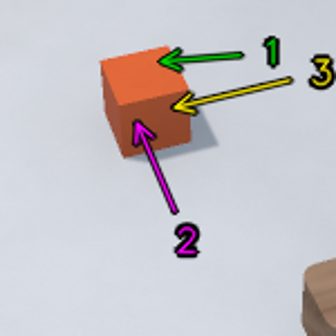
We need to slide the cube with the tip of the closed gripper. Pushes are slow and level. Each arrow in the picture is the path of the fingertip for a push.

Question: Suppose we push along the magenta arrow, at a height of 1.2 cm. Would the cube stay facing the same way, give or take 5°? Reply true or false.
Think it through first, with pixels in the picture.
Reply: The push goes from (175, 211) to (137, 123).
In the picture, it goes mostly up.
The center of mass is at (145, 101).
The push's line passes left of the center of mass.
Pushing up, left of the center of mass, turns it clockwise.
Answer: false
